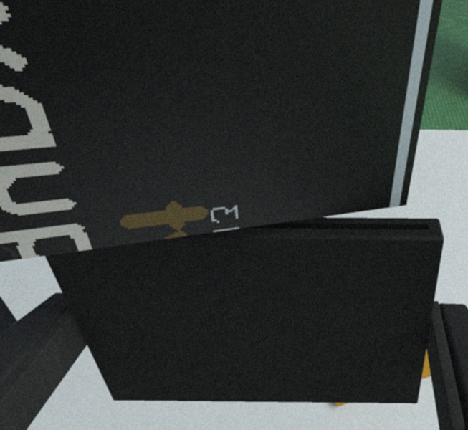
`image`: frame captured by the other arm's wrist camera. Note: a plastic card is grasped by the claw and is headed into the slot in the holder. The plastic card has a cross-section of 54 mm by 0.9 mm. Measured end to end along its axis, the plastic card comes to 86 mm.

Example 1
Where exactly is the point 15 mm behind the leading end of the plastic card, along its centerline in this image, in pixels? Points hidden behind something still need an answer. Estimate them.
(208, 130)

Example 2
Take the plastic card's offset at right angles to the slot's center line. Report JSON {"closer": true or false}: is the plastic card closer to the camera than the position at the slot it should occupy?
{"closer": true}

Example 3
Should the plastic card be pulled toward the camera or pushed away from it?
pushed

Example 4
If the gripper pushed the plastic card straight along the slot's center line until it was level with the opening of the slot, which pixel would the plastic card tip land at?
(223, 245)

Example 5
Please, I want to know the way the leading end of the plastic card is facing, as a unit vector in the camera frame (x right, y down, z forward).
[-0.06, 0.79, 0.61]

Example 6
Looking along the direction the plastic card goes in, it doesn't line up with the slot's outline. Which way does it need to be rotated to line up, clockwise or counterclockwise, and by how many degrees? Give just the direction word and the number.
clockwise 18

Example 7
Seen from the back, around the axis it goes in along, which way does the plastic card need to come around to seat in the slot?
Clockwise

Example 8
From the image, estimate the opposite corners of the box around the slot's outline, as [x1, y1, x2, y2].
[60, 221, 422, 229]

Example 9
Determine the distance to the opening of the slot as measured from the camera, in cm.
7.2 cm

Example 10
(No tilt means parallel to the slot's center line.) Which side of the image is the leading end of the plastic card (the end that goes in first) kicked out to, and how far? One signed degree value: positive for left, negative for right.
3°

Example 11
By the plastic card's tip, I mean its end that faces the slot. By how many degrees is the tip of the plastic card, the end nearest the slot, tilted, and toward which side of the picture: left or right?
3° to the left

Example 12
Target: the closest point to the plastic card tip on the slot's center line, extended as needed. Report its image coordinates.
(239, 210)

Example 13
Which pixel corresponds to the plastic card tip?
(220, 230)

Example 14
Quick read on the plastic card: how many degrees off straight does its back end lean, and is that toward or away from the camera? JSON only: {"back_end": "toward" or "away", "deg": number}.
{"back_end": "toward", "deg": 3}

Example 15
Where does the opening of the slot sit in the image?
(241, 225)
